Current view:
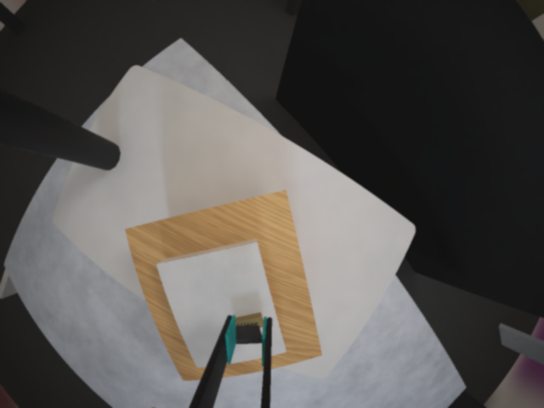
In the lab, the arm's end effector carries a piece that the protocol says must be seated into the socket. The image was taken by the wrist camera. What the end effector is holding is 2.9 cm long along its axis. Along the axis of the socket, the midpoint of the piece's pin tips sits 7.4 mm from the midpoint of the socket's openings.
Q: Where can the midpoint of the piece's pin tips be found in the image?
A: [246, 323]
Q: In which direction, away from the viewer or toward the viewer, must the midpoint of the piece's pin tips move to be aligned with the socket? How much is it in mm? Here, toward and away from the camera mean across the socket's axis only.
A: 5.9 mm away
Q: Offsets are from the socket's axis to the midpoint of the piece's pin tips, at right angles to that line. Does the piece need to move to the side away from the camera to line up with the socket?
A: Yes
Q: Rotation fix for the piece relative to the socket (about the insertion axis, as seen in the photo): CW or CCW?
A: CCW
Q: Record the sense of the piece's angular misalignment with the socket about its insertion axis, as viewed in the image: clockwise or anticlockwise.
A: clockwise
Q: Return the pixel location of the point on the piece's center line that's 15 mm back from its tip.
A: [248, 332]
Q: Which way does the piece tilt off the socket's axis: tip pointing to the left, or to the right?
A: Left
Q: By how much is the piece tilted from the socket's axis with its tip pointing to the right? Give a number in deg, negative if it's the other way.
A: -3.7
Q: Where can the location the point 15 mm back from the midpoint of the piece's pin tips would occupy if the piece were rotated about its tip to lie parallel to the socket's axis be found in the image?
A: [246, 333]
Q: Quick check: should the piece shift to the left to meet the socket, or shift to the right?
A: It should shift to the right.
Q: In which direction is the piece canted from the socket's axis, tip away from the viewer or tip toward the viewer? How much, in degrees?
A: 5.1° away
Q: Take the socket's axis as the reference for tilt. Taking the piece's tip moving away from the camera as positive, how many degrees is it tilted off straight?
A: 5.1°
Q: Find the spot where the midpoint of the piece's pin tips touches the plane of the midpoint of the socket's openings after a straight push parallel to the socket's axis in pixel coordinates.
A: [246, 318]
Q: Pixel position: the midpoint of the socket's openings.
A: [248, 325]
